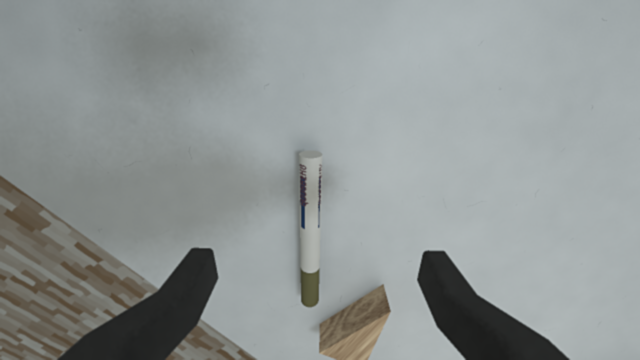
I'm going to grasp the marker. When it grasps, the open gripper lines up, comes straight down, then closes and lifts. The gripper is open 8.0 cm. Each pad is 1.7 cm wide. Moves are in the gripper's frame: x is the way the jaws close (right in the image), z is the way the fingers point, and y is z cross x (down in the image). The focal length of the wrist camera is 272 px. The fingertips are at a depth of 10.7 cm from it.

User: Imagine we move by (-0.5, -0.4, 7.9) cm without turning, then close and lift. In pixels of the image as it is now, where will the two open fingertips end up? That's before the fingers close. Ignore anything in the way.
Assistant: (249, 173) and (372, 175)

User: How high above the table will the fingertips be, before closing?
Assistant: 2.3 cm

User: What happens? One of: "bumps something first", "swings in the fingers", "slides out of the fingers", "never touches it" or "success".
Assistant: never touches it

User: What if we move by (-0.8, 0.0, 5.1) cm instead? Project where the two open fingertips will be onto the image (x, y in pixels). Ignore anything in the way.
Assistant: (232, 200) and (375, 202)

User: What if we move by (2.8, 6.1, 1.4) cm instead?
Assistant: (295, 334) and (444, 336)

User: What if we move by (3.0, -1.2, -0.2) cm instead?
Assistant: (292, 244) and (509, 246)

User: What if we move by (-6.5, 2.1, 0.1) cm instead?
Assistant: (72, 299) and (259, 301)

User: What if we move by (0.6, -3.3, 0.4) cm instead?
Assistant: (222, 186) and (448, 189)

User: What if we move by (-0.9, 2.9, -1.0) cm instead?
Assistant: (196, 338) and (393, 340)

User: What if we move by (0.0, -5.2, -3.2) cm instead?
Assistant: (124, 182) and (513, 186)
